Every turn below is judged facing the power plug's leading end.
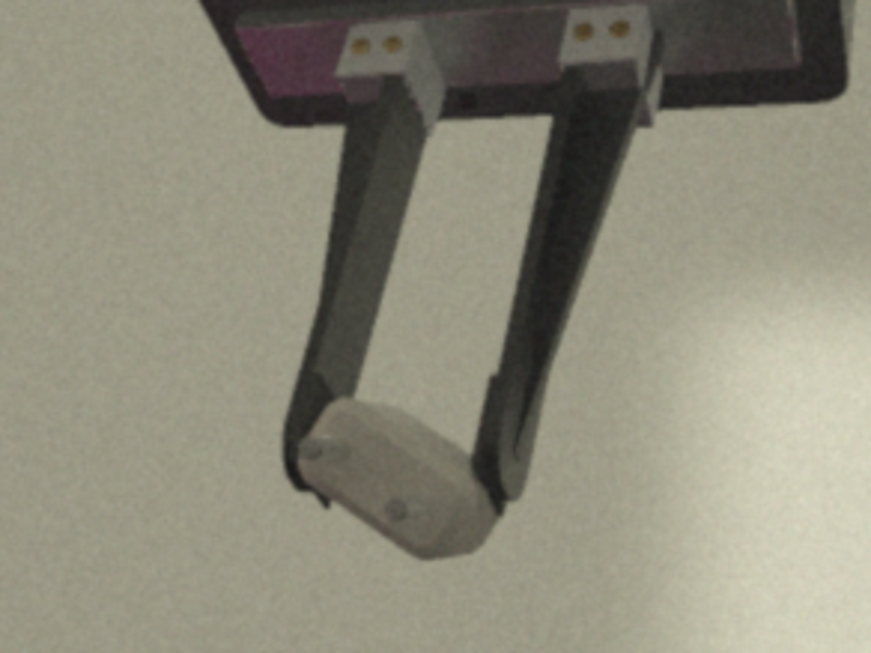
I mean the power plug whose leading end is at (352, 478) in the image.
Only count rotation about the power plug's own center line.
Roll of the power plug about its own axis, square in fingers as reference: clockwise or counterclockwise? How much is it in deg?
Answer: Clockwise, 31°

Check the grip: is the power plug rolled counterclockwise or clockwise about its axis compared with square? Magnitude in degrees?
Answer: Clockwise, 31°
